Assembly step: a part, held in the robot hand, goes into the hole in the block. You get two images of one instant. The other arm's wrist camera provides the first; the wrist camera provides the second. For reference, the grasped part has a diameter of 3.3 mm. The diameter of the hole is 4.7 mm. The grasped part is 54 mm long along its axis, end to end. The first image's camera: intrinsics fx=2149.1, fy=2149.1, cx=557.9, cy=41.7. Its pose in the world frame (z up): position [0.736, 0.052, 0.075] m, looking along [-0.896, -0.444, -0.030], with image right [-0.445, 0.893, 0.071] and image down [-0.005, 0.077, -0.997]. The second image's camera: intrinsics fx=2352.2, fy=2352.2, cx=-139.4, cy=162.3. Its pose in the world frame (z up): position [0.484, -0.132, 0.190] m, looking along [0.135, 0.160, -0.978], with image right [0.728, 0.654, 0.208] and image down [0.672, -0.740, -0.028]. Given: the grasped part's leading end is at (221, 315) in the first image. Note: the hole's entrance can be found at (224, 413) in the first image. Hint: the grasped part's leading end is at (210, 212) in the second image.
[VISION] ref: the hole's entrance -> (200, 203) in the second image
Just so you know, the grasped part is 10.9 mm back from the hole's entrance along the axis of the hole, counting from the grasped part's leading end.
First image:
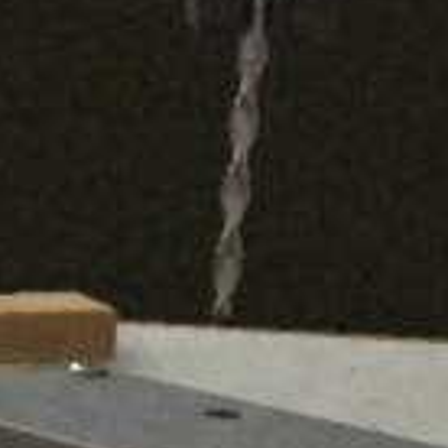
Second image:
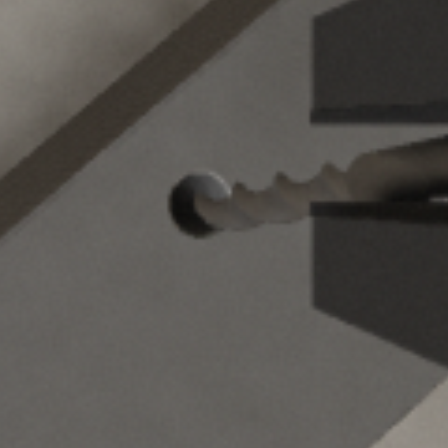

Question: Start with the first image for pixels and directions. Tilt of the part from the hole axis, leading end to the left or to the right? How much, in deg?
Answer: 3° left
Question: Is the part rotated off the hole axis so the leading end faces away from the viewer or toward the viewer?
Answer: Toward
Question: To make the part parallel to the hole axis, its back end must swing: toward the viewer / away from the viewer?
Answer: Toward
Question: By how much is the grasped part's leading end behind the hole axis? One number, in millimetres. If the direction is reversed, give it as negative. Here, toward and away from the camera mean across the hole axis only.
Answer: 3.2
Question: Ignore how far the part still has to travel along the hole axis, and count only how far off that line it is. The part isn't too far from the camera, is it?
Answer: Yes, it is.
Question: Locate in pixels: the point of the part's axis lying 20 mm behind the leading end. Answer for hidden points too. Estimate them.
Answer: (241, 145)
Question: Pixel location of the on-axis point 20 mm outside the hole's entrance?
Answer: (236, 242)
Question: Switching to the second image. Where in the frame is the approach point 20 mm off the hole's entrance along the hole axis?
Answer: (304, 200)
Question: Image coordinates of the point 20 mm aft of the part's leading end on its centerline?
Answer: (310, 192)
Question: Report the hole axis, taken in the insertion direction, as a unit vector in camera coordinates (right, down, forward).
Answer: [-0.21, 0.03, 0.98]
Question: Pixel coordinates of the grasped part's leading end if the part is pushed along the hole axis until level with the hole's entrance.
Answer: (159, 213)
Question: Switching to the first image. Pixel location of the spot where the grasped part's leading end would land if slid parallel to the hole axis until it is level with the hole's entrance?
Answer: (215, 407)
